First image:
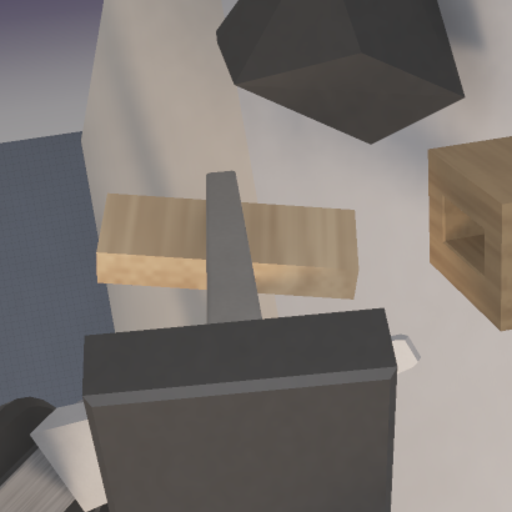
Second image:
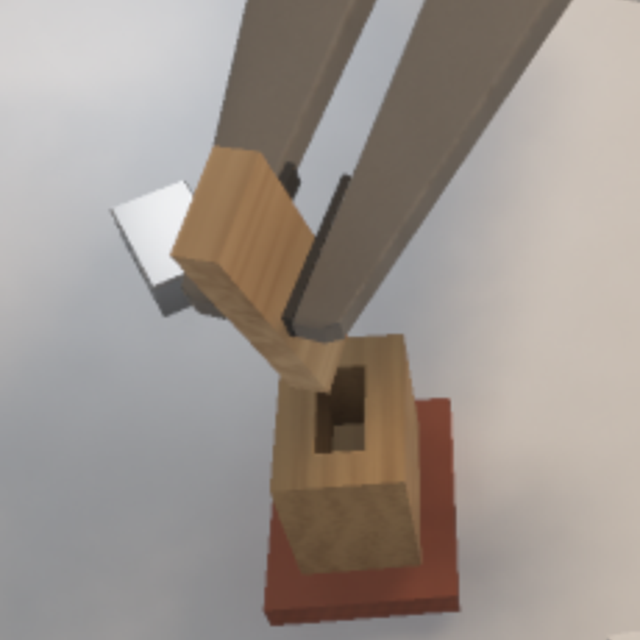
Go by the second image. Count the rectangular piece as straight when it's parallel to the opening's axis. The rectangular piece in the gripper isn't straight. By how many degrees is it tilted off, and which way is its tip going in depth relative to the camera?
11°, tip away from the camera
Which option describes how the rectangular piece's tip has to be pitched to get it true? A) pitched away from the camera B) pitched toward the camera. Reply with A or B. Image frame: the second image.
B
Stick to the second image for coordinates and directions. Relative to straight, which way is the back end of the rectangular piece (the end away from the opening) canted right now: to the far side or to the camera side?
Camera side
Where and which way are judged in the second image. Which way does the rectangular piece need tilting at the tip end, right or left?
Left
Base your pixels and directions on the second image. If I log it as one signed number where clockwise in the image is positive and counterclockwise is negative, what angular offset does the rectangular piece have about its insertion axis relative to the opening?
19°
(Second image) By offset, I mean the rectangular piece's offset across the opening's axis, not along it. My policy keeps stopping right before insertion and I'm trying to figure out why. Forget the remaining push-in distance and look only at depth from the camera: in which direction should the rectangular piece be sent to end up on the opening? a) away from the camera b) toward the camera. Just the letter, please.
a
